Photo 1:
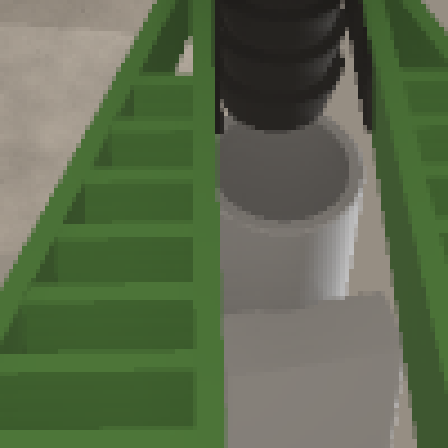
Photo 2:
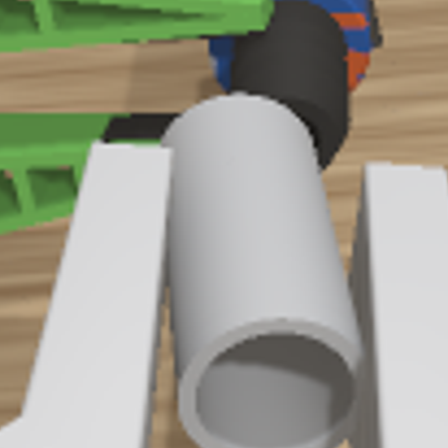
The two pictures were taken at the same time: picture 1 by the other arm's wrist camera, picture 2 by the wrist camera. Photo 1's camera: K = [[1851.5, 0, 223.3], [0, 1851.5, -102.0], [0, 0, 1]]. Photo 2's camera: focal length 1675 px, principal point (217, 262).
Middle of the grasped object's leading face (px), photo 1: (280, 165)
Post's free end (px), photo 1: (274, 96)
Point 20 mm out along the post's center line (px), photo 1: (267, 219)
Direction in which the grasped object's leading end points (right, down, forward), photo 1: [0.05, -0.74, -0.67]
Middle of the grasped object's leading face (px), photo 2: (235, 163)
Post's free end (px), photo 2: (289, 141)
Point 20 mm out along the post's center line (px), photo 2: (289, 232)
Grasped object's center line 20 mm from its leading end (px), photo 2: (251, 258)
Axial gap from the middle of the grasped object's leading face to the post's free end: 5 mm
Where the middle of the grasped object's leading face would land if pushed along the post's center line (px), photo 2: (236, 143)
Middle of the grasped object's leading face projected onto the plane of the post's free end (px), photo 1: (282, 134)

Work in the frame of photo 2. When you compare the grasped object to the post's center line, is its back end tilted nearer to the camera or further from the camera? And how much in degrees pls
0°

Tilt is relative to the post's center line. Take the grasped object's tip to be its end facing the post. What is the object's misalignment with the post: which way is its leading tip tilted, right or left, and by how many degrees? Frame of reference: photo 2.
Left, 7 degrees

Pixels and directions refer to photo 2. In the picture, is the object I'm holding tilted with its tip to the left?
Yes

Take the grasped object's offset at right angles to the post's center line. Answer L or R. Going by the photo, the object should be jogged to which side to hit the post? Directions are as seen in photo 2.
R

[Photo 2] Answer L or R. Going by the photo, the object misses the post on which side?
L
